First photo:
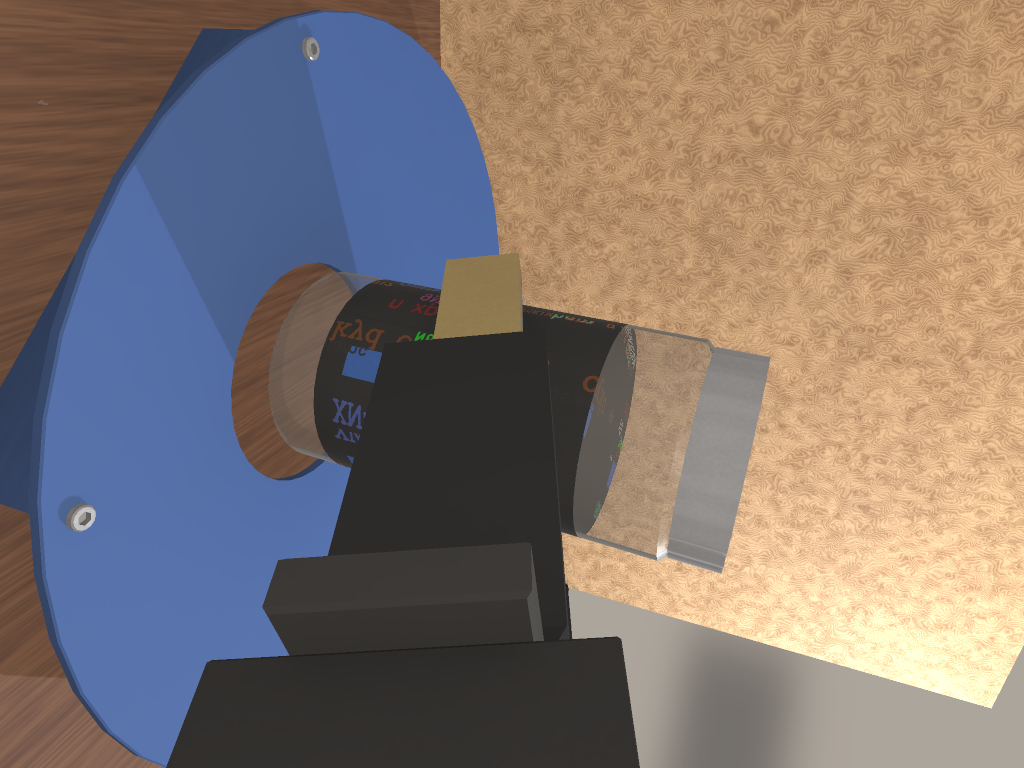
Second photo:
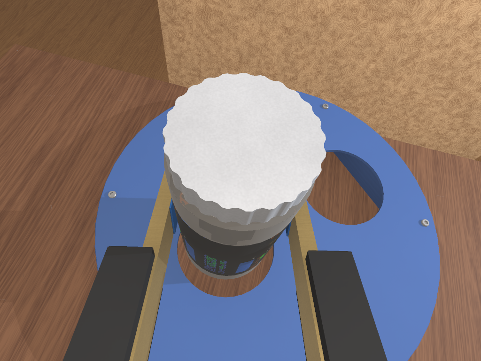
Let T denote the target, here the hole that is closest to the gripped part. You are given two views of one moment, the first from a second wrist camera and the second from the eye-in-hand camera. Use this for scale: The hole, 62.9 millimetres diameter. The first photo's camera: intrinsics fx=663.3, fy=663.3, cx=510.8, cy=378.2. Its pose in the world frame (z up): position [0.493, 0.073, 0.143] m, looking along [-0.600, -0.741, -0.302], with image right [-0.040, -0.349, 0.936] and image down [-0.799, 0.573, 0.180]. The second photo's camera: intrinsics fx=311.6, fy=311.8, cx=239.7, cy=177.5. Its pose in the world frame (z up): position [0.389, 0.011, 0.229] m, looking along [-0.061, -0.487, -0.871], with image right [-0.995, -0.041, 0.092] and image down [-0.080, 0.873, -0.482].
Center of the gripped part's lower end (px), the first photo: [328, 363]
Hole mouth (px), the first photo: [310, 372]
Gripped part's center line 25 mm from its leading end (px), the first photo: [403, 381]
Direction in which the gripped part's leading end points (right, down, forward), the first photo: [-0.92, -0.21, 0.33]
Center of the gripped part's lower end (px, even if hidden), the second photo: [226, 236]
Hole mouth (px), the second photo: [226, 245]
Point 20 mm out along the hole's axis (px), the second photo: [228, 235]
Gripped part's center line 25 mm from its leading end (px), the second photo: [228, 224]
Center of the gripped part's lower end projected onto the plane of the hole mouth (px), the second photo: [225, 238]
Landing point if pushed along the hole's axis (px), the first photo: [319, 361]

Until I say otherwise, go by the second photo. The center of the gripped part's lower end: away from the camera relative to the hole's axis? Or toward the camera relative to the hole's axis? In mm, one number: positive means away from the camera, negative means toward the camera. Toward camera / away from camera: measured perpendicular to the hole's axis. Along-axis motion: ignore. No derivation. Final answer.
5

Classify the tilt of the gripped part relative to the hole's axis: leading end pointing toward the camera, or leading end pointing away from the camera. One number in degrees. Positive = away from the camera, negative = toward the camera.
3

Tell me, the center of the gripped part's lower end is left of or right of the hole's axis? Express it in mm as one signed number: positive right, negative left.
-1

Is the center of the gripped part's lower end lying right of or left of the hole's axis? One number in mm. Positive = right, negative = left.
-1

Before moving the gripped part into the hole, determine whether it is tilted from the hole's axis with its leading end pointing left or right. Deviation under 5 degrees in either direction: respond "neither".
neither
